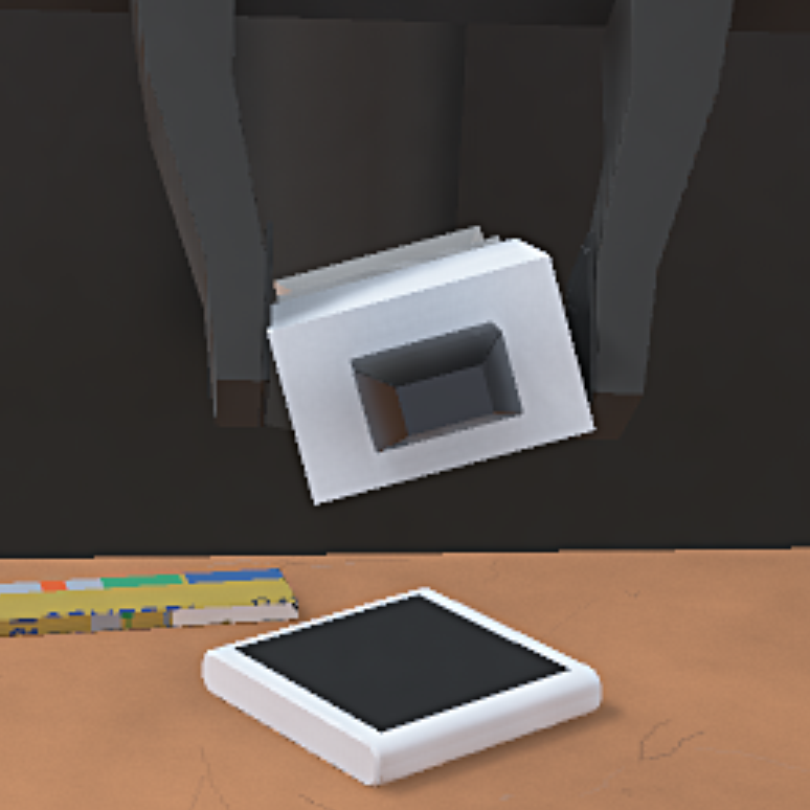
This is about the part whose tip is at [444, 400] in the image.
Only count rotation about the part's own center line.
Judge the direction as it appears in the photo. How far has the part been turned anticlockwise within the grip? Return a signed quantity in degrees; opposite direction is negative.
17
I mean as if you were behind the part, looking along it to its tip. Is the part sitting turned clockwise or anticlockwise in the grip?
clockwise
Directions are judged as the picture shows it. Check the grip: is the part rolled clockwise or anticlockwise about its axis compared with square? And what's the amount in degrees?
anticlockwise, 17°
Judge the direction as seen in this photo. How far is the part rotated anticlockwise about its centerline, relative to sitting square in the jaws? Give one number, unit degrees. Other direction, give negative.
17
